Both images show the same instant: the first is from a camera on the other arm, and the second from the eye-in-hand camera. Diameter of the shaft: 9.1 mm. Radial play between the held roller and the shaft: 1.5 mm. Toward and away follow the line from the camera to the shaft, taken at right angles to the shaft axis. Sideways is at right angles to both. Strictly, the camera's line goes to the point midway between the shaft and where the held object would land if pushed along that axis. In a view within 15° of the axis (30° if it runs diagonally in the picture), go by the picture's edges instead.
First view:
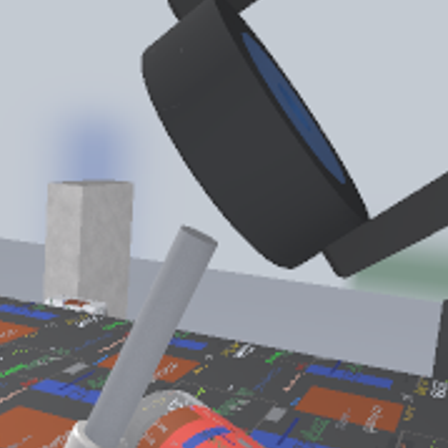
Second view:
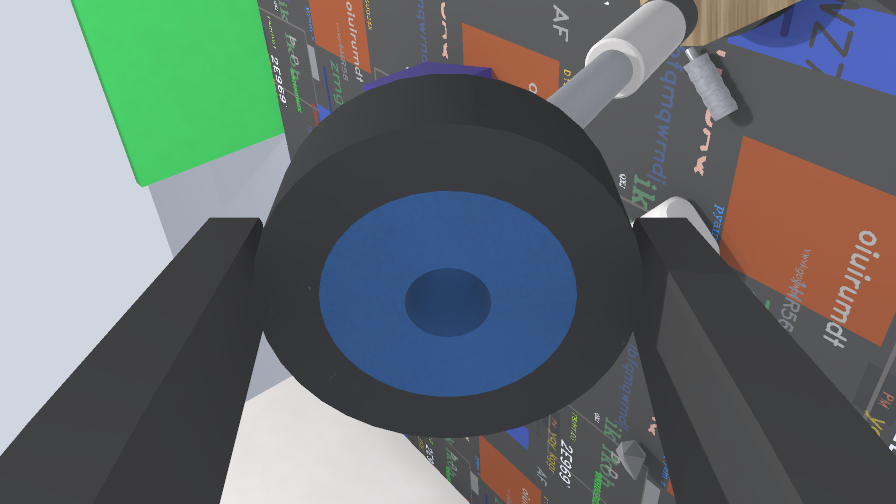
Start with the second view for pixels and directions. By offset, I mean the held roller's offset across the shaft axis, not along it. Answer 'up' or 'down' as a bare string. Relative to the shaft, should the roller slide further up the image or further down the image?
up

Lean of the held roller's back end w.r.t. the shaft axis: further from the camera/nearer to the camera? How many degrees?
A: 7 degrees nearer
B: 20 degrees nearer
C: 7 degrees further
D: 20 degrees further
B

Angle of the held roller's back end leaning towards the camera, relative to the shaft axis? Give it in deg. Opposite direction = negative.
20

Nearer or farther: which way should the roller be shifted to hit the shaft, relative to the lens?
Nearer

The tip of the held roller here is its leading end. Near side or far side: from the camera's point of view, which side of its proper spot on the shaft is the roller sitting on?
Far side

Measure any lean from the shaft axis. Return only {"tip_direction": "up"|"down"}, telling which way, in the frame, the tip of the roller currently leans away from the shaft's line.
{"tip_direction": "up"}

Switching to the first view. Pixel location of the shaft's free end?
[199, 235]

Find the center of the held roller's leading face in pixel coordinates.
[221, 159]

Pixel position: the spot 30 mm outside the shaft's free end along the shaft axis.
[262, 106]

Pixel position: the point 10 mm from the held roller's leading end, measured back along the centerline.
[261, 131]

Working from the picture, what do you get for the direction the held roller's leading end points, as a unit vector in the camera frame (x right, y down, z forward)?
[-0.77, 0.51, 0.38]

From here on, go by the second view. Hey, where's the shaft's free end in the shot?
[505, 170]

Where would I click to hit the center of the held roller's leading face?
[447, 235]

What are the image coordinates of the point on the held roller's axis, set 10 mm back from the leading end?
[447, 271]

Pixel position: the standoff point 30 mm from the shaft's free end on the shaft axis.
[411, 257]

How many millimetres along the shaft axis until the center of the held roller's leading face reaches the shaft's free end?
16.9 mm

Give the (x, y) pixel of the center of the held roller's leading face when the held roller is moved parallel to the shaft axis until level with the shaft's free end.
[496, 189]

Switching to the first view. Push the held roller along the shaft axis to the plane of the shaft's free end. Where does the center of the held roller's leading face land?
[186, 232]

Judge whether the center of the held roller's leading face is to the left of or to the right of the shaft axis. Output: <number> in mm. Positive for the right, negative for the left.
-2.7

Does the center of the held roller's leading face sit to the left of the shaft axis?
yes

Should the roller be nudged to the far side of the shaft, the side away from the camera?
Yes

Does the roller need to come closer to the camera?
No.
